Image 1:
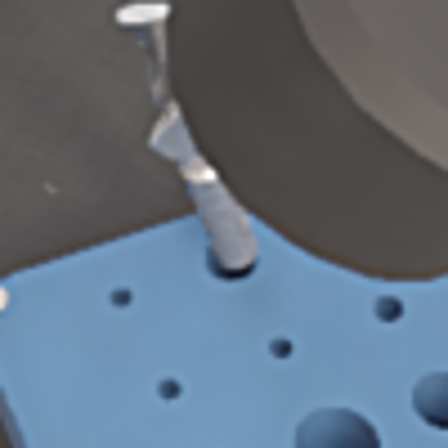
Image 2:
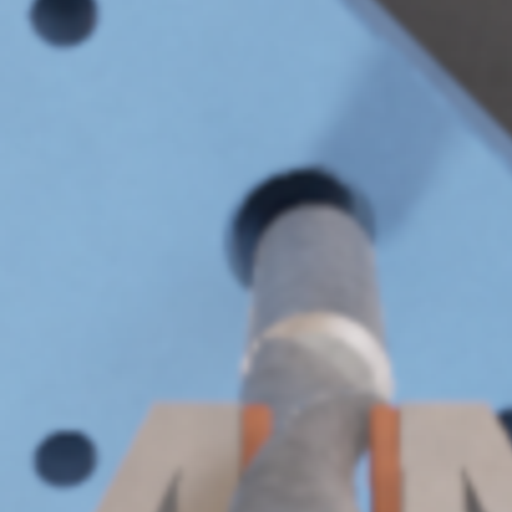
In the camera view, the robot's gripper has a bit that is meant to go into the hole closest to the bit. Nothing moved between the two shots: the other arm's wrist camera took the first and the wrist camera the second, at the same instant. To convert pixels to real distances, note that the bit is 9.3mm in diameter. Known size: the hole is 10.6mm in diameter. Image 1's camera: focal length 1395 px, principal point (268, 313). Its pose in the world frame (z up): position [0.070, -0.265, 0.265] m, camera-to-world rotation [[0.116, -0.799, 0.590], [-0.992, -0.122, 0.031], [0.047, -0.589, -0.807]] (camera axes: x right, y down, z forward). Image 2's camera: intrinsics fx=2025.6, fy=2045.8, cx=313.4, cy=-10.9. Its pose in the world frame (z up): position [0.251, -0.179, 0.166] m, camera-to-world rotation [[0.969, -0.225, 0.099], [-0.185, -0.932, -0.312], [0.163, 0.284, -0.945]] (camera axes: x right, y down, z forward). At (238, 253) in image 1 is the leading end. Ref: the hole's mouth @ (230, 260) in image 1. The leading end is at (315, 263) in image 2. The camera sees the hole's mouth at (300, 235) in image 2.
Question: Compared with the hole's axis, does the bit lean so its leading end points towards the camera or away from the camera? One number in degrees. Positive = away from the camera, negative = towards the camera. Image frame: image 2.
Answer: 14
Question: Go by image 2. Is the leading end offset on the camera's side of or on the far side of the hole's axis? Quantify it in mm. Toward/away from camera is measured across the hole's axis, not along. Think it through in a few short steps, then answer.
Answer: Image 2: leading end at (315, 263), hole at (300, 235)
Image 1: leading end at (238, 253), hole at (230, 260)
Let g be the gap along the axis, d the offset away from image 2's camera, and s the offset to the right in image 2
s ≈ 0.3 mm
In image 2 it looks 2.4 mm out along the axis: 0.42 g + 0.91 d = 2.4
In image 1 it looks 1.6 mm out along the axis: 0.62 g + 0.04 d + 0.78 s = 1.6
Solving: g = 2.1 mm, d = 1.7 mm
Answer: 1.7 mm to the far side
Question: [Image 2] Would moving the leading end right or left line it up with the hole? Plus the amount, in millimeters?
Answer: 0.3 mm left
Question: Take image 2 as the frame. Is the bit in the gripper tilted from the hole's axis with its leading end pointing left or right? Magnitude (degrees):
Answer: 5 degrees right
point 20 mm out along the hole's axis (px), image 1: (232, 201)
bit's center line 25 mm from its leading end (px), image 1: (212, 188)
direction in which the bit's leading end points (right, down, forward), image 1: [0.19, 0.50, 0.84]
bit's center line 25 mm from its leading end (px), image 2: (315, 349)
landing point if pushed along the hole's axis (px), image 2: (311, 253)
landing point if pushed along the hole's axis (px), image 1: (237, 258)
